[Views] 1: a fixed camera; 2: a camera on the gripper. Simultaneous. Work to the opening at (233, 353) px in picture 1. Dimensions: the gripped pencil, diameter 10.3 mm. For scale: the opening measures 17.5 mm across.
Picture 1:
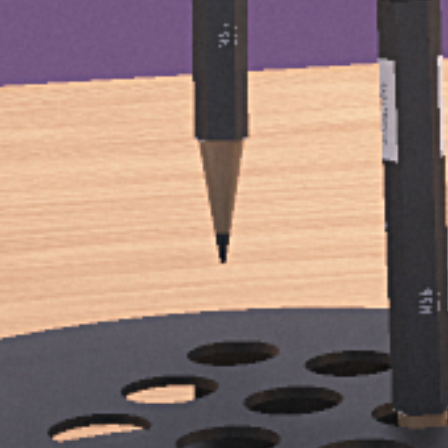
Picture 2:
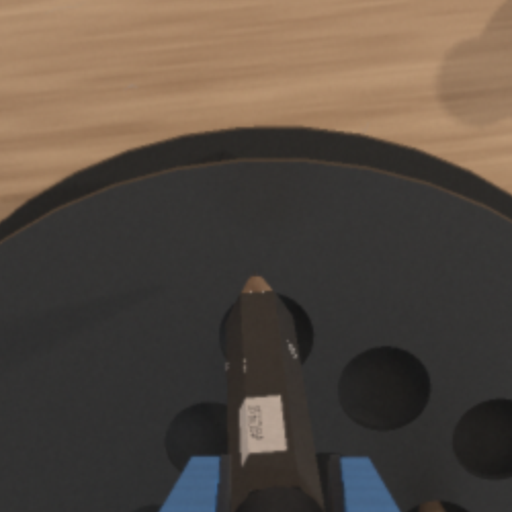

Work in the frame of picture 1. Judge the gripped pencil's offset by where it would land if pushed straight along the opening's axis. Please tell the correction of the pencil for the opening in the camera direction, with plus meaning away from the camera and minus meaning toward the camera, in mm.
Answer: -17 mm
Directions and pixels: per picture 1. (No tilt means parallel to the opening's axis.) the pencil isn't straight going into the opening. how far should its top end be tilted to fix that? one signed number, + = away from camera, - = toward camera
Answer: -3.2°
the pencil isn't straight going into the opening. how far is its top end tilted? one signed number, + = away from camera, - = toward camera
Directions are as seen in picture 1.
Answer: +3.2°
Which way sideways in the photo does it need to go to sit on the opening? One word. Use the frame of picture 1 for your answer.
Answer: right
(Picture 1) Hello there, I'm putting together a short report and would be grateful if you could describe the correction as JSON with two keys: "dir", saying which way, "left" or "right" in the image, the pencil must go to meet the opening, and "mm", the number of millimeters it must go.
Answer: {"dir": "right", "mm": 1}
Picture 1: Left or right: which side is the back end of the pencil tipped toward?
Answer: Right
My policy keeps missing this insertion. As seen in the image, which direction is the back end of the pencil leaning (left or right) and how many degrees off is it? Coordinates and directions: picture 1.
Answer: Right, 2.7 degrees
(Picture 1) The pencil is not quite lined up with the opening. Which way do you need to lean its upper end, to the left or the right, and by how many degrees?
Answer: To the left, 2.7°
